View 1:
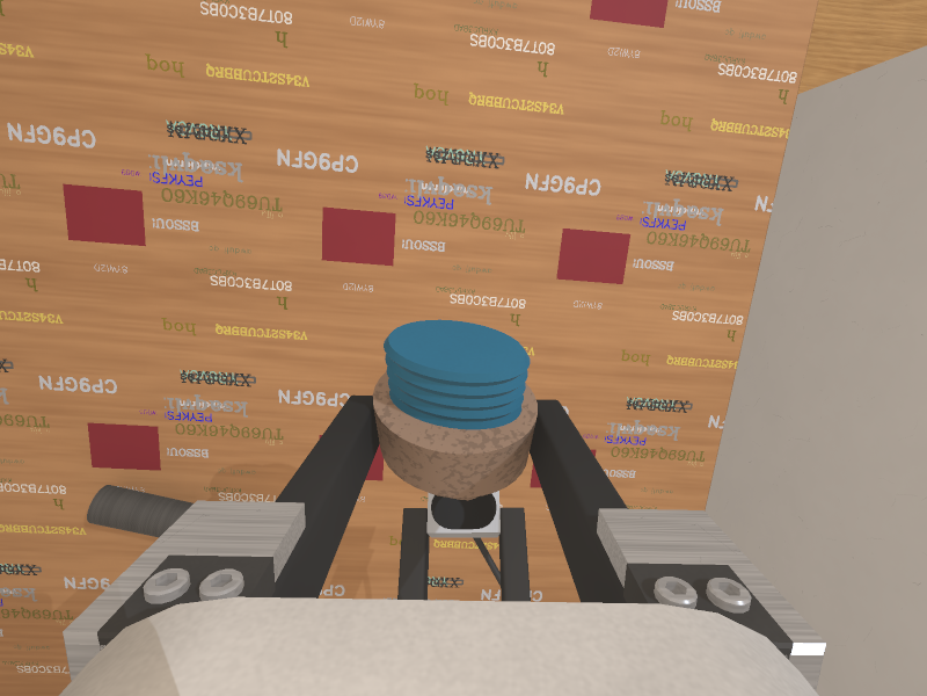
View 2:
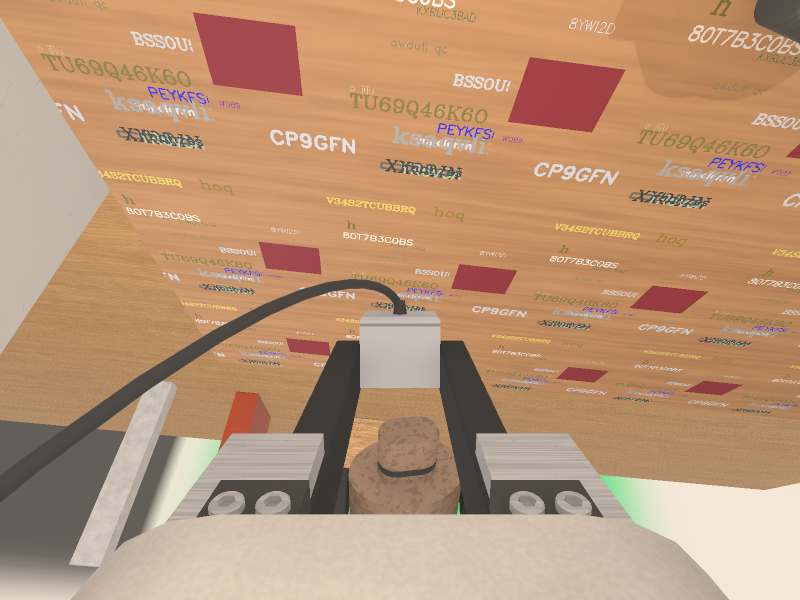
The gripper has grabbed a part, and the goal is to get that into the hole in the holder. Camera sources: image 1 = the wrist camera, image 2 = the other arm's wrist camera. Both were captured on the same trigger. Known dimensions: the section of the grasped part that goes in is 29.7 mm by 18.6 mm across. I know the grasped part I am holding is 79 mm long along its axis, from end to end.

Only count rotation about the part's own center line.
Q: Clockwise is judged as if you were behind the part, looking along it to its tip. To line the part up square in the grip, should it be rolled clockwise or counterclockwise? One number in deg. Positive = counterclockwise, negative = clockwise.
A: 10

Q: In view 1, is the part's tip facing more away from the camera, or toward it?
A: away
